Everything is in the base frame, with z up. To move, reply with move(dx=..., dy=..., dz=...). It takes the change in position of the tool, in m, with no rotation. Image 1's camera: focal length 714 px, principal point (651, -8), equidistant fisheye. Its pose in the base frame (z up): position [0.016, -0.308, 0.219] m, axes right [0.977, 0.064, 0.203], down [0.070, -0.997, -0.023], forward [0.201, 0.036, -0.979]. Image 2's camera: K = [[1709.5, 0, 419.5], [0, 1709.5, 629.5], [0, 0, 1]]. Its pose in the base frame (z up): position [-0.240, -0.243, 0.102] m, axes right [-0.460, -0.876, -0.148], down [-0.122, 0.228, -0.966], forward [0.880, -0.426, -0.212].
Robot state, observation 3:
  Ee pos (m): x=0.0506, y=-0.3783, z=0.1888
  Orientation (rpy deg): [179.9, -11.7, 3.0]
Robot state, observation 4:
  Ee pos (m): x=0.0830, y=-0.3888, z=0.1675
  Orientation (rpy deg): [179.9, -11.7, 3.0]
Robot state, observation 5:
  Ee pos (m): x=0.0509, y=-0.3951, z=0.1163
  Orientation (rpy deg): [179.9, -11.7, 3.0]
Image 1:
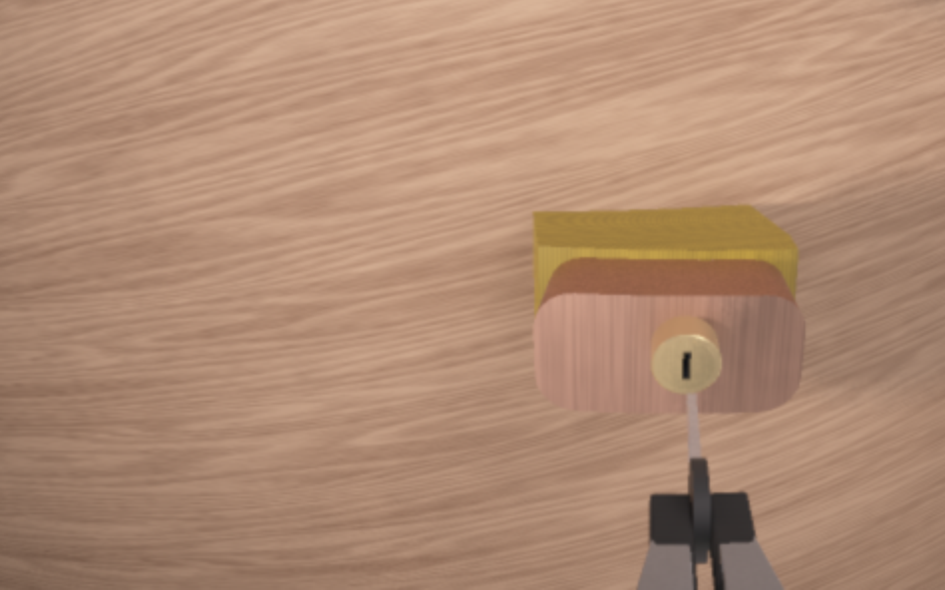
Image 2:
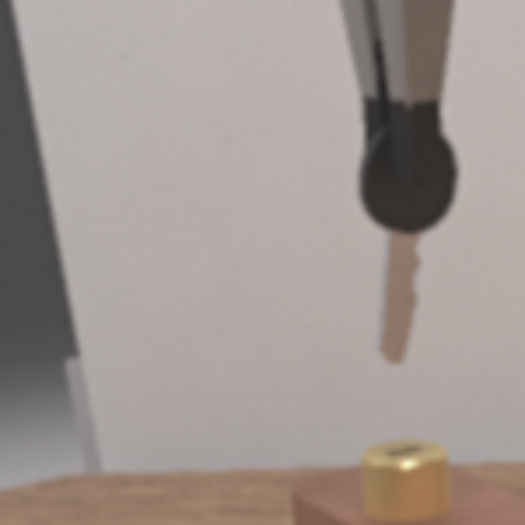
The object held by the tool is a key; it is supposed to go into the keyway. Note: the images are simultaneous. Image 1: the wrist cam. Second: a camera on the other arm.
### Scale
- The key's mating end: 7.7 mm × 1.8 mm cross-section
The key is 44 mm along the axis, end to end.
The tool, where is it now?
x=0.0509, y=-0.3951, z=0.1163

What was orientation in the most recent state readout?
[179.9, -11.7, 3.0]

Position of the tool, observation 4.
x=0.0830, y=-0.3888, z=0.1675
